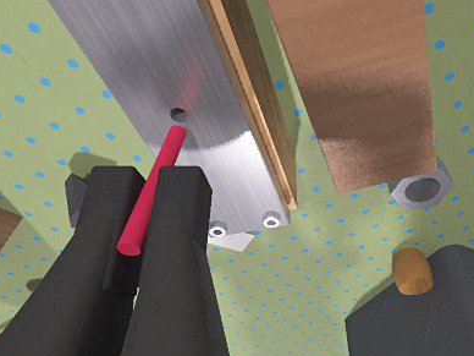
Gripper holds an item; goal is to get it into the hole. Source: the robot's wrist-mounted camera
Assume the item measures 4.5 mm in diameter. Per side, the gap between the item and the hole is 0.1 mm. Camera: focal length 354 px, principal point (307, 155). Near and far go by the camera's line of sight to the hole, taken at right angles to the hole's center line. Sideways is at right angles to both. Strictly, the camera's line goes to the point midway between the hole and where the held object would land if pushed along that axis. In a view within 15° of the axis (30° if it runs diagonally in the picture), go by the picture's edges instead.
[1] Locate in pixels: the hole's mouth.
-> (178, 115)
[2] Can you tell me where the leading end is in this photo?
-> (178, 131)
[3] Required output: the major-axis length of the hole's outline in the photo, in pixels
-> 19 px
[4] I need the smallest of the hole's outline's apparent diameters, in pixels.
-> 14 px
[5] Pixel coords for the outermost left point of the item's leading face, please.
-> (169, 128)
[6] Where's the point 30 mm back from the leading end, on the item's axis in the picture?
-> (139, 222)
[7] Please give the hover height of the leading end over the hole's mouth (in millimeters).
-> 3.2 mm
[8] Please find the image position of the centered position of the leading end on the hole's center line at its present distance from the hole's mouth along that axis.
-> (176, 122)
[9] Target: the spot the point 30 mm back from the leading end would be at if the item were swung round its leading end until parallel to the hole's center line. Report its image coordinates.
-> (145, 220)
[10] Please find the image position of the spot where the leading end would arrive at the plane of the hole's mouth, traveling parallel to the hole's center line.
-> (180, 124)
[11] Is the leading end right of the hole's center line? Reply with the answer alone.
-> Yes
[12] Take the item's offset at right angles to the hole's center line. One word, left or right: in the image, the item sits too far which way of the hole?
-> right
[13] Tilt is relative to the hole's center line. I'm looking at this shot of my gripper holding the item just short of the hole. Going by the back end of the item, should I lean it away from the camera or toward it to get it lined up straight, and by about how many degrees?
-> Toward the camera, 3°
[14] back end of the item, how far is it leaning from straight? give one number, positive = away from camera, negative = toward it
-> +3°
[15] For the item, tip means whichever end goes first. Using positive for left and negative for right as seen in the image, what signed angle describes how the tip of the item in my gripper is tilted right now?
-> -2°
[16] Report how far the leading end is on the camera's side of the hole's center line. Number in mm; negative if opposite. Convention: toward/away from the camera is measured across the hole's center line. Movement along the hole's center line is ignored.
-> -3.0
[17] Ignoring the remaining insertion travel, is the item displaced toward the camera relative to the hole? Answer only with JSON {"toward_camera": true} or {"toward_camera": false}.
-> {"toward_camera": false}
